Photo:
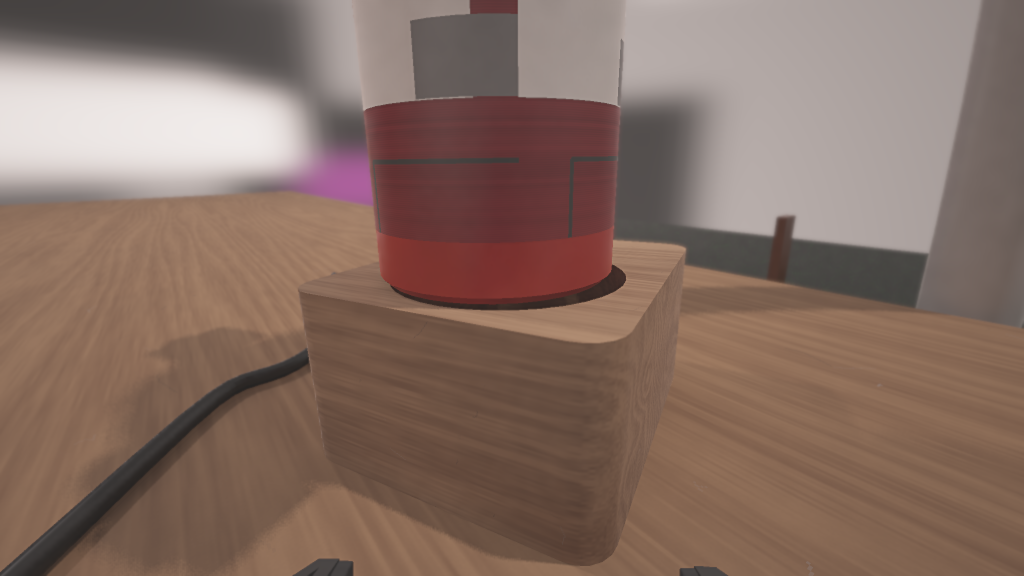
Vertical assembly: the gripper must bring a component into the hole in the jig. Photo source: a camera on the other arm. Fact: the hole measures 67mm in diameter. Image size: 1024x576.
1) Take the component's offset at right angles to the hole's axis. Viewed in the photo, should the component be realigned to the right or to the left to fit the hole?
Right

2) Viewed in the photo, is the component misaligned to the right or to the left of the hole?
Left
